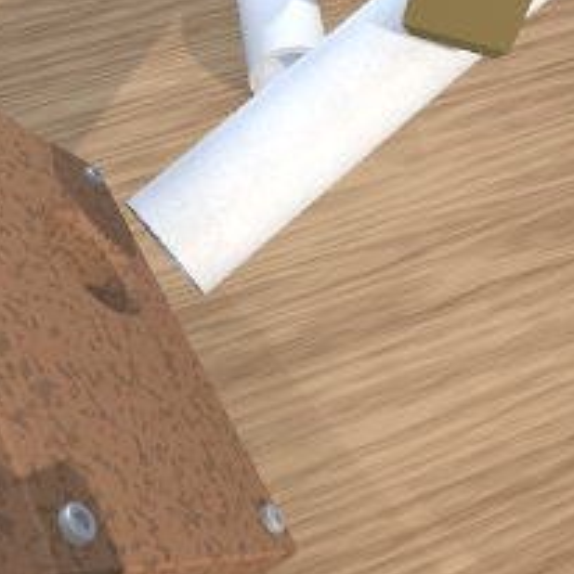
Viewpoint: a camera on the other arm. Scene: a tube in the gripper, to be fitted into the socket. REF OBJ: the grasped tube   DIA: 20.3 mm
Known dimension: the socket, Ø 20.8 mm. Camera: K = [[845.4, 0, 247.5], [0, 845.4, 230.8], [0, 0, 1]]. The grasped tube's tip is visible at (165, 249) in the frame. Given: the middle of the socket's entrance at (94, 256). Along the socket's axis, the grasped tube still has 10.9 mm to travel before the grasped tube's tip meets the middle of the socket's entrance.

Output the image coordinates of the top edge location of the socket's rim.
(55, 209)

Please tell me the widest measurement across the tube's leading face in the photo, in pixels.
121

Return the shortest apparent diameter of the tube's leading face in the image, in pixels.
5

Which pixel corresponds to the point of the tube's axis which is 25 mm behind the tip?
(277, 154)

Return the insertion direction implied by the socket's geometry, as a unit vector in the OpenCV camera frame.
[-0.77, 0.61, 0.21]

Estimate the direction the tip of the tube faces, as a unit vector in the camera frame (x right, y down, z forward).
[-0.75, 0.64, -0.13]

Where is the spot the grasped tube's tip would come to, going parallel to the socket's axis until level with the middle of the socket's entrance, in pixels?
(116, 288)

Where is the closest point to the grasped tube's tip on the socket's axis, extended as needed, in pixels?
(142, 217)

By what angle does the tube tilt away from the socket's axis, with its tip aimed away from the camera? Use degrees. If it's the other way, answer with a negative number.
-19

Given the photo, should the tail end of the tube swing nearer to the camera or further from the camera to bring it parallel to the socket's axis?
nearer

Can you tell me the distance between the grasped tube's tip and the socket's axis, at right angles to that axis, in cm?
0.67
